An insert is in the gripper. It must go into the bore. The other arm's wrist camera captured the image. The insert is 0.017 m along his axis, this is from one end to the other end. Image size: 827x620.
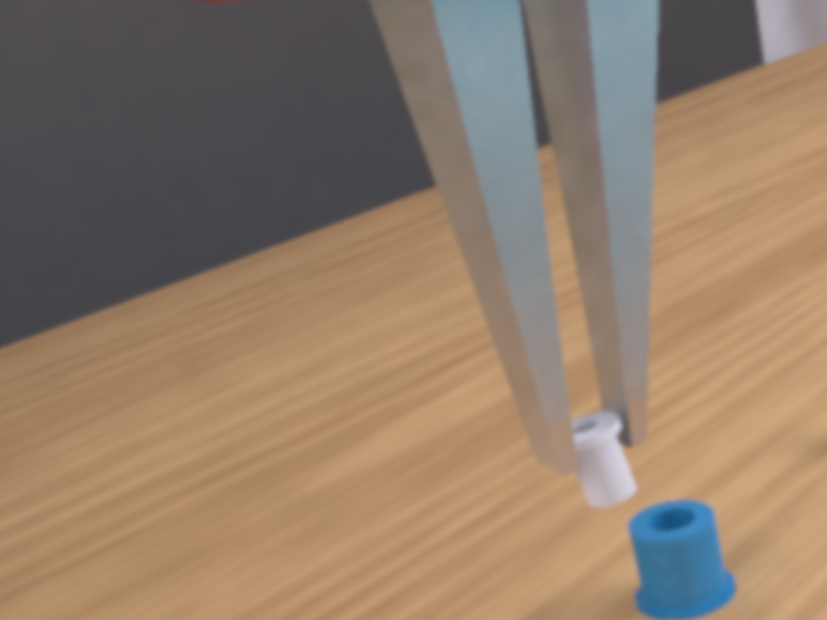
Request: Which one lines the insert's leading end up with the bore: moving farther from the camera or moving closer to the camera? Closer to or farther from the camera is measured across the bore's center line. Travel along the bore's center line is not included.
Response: Farther

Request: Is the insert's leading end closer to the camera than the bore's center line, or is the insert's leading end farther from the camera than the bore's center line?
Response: Closer

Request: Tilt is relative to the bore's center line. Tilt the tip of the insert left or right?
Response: Left

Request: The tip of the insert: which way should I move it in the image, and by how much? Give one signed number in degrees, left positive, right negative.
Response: 9°
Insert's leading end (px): (612, 494)
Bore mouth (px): (671, 519)
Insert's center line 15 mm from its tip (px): (588, 434)
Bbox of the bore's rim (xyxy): [647, 508, 695, 531]
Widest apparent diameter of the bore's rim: 49 px
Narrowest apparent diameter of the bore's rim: 21 px
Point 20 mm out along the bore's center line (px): (655, 440)
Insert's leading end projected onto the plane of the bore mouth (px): (622, 540)
